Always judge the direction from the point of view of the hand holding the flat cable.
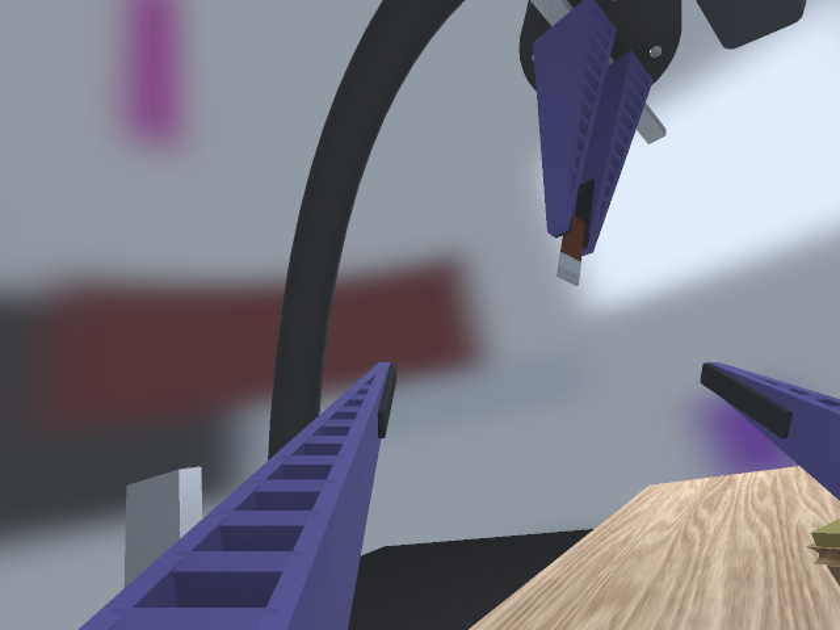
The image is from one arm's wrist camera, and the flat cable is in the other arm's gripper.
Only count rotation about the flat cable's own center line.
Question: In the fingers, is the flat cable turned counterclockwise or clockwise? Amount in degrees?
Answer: Clockwise, 14°

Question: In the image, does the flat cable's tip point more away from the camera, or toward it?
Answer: Toward
